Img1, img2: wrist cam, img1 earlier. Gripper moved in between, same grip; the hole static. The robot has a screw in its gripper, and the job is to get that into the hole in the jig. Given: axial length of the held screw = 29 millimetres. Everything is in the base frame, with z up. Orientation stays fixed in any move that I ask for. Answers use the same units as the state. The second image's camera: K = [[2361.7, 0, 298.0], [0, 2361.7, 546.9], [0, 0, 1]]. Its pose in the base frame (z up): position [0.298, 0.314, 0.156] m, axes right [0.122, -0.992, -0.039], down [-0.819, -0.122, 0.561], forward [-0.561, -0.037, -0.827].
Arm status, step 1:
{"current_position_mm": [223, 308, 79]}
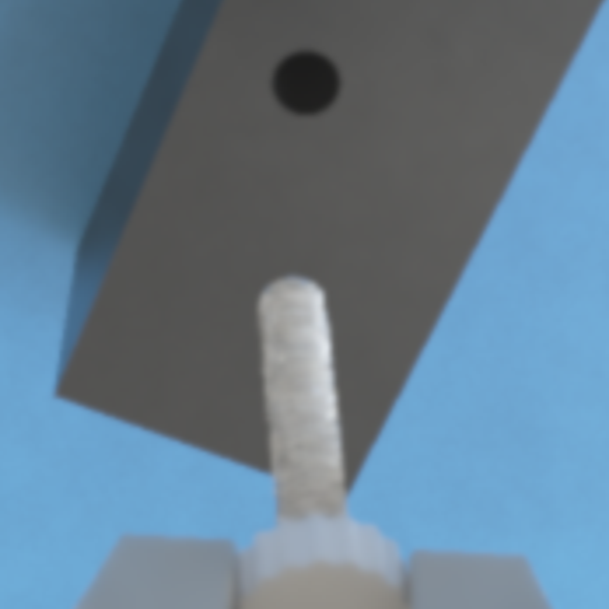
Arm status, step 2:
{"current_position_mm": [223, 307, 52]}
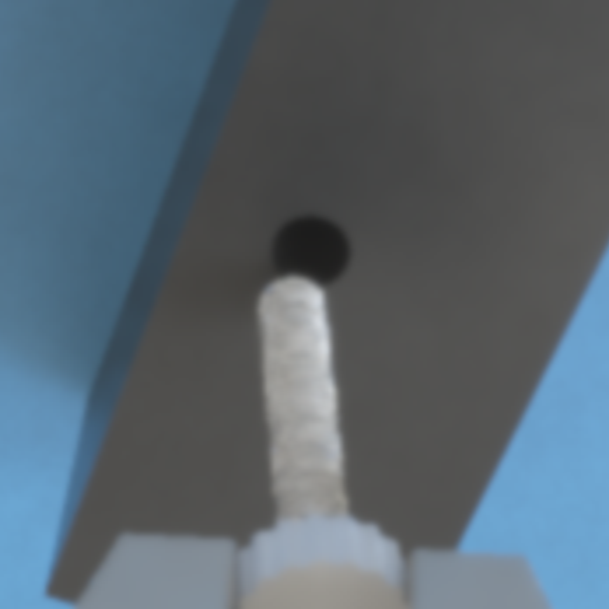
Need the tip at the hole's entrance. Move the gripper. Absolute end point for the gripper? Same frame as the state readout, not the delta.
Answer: [226, 306, 50]
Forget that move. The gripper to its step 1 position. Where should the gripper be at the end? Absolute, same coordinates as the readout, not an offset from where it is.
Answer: [223, 308, 79]
